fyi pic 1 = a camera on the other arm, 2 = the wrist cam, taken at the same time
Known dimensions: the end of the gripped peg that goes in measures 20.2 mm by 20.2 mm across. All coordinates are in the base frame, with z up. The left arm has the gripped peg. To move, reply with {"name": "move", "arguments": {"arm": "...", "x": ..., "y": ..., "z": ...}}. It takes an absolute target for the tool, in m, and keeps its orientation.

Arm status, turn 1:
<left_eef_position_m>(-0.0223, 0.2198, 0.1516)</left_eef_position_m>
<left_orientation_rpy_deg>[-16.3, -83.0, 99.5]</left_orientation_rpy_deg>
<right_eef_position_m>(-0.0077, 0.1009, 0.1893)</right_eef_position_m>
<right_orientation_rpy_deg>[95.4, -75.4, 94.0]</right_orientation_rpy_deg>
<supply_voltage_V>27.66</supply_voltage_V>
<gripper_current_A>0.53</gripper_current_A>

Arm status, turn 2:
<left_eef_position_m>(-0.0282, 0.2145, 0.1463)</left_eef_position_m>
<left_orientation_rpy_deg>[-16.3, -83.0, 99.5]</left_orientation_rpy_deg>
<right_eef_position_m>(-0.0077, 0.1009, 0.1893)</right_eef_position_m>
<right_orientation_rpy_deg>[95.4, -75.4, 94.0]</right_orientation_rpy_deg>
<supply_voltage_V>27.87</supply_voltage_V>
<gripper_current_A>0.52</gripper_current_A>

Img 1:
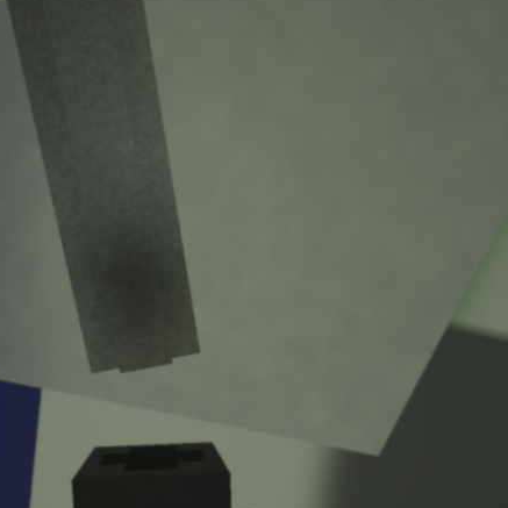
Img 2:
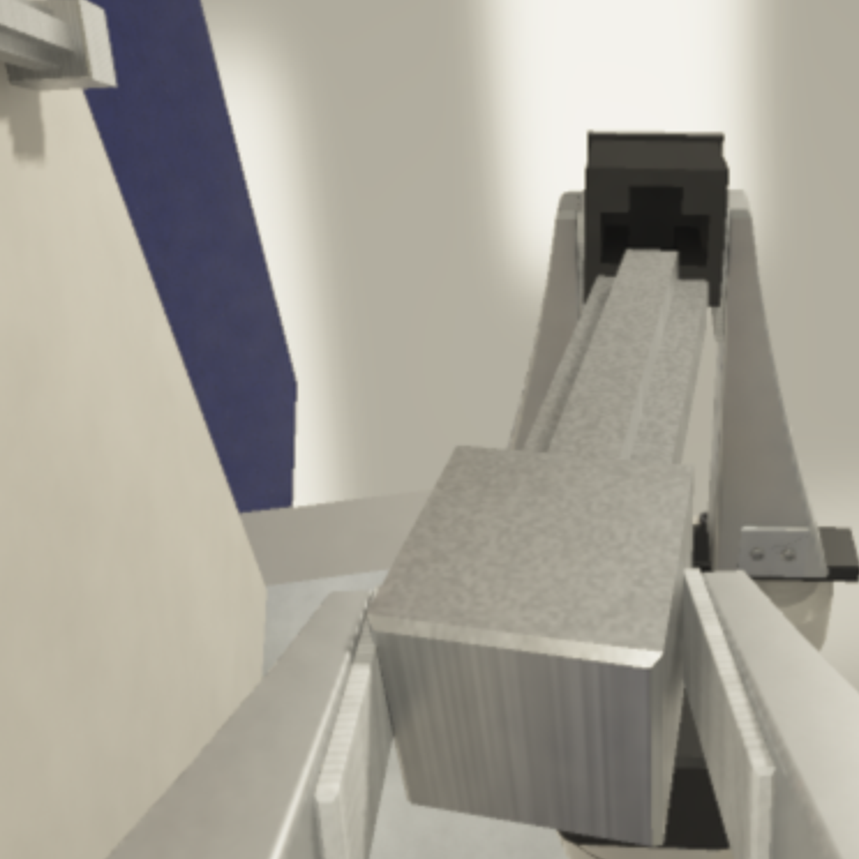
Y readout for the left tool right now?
0.2145 m
